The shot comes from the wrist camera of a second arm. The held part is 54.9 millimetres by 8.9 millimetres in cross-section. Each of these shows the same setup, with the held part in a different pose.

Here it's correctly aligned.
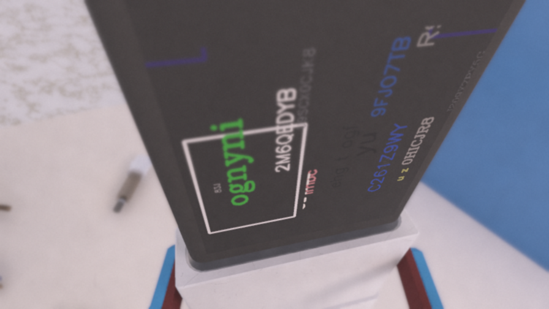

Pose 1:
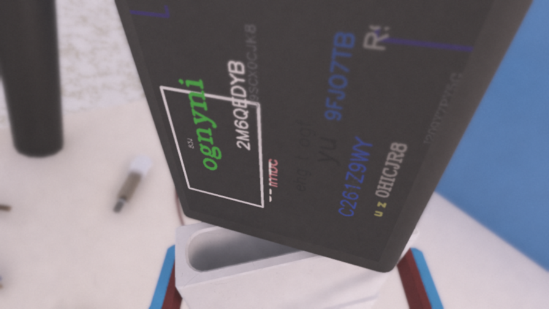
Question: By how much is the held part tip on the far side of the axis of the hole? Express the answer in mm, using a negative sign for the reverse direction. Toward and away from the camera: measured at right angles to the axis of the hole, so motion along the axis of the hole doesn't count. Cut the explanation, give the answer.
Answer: -2

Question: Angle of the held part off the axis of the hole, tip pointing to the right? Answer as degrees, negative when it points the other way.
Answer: 2

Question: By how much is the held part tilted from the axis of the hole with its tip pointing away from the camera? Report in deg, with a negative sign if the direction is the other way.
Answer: -5
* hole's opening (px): (298, 230)
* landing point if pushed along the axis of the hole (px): (281, 233)

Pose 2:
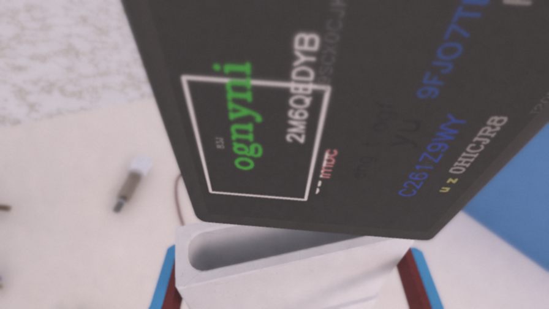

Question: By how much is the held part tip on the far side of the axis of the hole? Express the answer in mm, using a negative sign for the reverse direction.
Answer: -1

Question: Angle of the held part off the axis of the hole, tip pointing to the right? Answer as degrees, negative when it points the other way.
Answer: -1

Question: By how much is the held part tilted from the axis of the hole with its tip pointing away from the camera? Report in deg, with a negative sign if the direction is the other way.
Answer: 3
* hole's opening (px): (298, 230)
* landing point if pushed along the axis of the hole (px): (308, 237)

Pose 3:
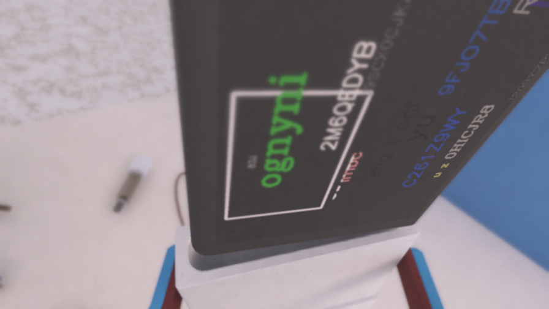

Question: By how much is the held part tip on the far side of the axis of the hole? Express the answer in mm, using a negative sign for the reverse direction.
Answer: -2

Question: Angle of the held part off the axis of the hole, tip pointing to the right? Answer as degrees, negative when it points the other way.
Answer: -7

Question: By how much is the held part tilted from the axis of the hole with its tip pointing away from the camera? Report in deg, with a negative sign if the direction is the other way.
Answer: -3
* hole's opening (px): (298, 230)
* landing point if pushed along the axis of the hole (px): (309, 241)
